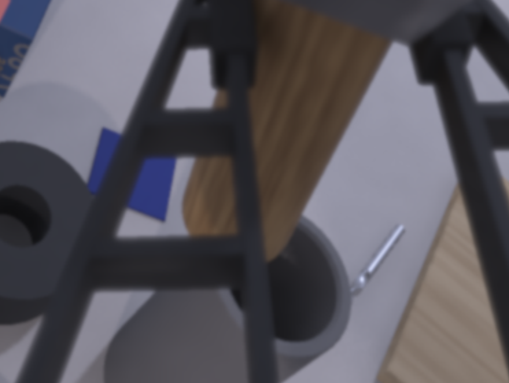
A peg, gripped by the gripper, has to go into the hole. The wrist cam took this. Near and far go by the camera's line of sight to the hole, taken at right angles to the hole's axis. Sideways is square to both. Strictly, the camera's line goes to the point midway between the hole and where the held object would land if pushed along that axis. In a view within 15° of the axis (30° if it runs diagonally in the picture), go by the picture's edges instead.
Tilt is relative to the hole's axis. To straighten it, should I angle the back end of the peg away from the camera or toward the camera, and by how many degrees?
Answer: Away from the camera, 11 degrees
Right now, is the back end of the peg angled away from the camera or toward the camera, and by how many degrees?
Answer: Toward the camera, 11 degrees
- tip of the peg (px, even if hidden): (235, 216)
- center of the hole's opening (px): (283, 275)
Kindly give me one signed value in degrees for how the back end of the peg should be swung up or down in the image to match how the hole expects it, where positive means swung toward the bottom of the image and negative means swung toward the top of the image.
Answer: +9°
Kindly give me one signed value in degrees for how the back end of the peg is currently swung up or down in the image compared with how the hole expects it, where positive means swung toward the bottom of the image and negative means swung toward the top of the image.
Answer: -9°
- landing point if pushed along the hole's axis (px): (192, 260)
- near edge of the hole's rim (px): (245, 313)
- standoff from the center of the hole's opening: 21.0 mm
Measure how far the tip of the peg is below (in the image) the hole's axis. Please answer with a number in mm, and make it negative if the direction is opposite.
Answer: -14.7
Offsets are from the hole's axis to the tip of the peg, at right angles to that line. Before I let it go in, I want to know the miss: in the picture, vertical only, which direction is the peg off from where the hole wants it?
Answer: Up
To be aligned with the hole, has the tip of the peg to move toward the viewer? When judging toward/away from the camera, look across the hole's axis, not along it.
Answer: no
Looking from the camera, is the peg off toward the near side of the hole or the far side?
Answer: Near side
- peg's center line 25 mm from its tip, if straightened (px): (295, 154)
